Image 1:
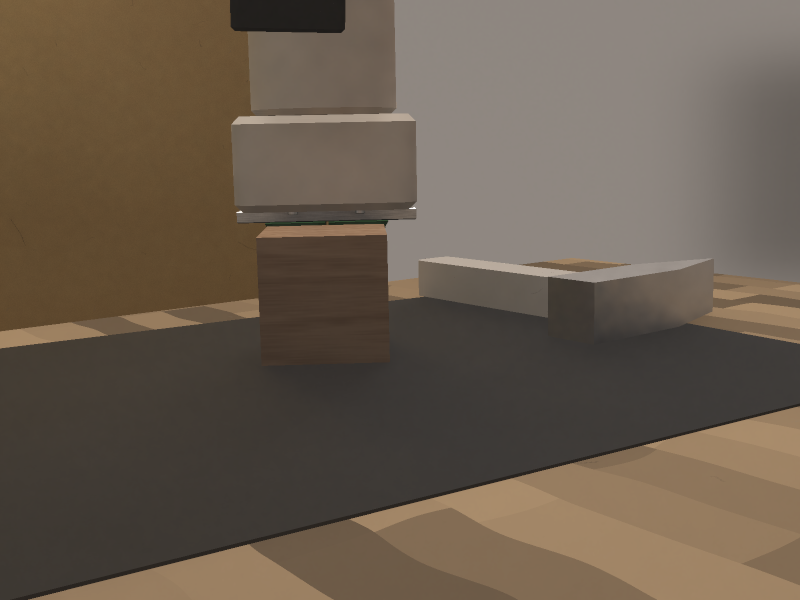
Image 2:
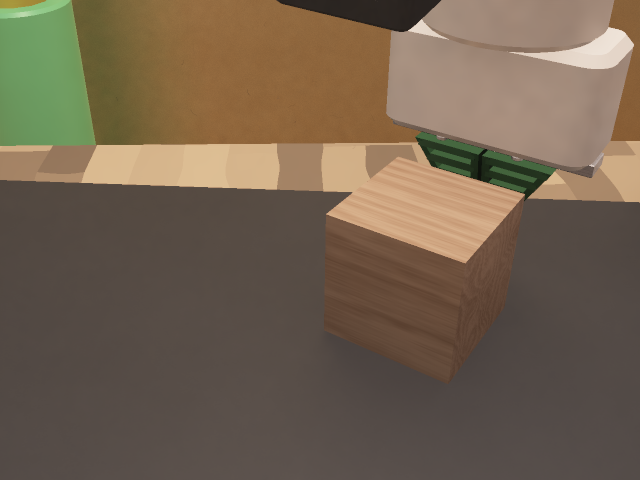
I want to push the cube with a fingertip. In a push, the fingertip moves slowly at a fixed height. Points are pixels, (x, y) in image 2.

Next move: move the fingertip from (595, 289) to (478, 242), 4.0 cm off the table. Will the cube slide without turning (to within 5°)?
No.
